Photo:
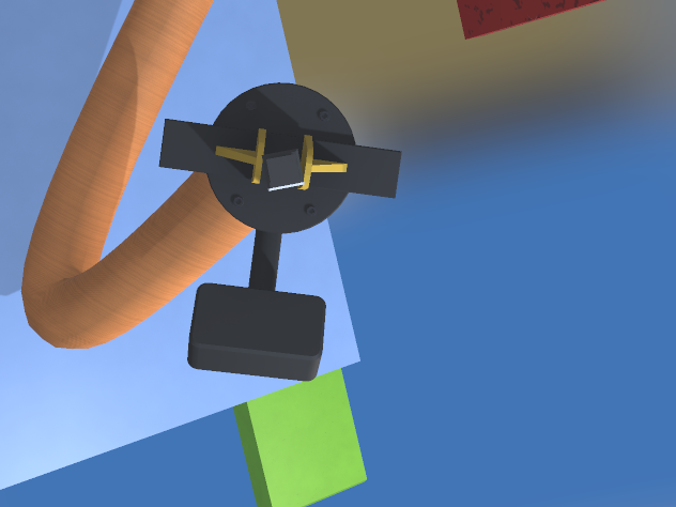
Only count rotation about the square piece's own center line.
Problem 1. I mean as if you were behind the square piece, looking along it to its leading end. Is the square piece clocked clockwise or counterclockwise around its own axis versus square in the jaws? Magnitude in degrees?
Clockwise, 18 degrees

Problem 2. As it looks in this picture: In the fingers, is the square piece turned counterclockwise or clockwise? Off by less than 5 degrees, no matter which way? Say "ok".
Counterclockwise

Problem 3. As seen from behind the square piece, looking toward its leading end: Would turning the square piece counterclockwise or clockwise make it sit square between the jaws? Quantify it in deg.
Counterclockwise, 18 degrees

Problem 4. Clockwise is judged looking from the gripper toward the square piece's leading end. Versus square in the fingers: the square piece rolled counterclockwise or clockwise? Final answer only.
Clockwise

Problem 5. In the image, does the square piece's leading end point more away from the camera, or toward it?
Toward
